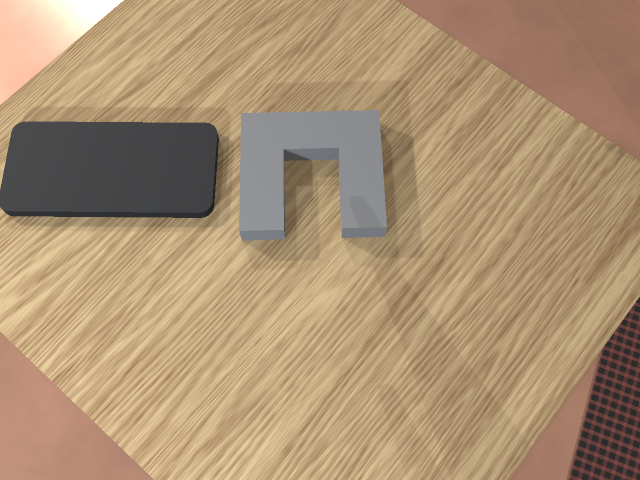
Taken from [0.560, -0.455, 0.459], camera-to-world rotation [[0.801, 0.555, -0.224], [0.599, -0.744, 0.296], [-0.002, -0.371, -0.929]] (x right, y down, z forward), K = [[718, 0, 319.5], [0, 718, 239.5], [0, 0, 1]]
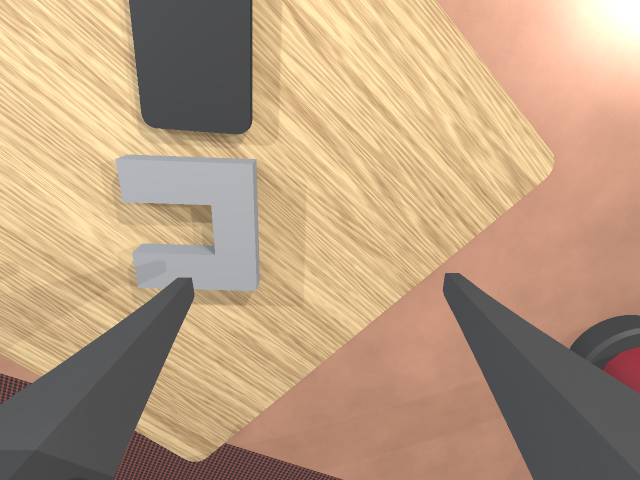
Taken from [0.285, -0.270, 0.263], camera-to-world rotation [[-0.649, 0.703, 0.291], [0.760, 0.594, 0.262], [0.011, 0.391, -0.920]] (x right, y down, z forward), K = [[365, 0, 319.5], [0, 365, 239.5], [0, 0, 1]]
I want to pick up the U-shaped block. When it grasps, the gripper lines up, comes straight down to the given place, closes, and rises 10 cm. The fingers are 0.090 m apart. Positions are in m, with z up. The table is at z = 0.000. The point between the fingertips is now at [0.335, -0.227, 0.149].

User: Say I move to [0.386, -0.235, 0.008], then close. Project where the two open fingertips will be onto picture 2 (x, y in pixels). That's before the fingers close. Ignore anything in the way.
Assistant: [204, 229] and [324, 228]

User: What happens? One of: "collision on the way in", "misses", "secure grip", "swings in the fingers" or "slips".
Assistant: secure grip
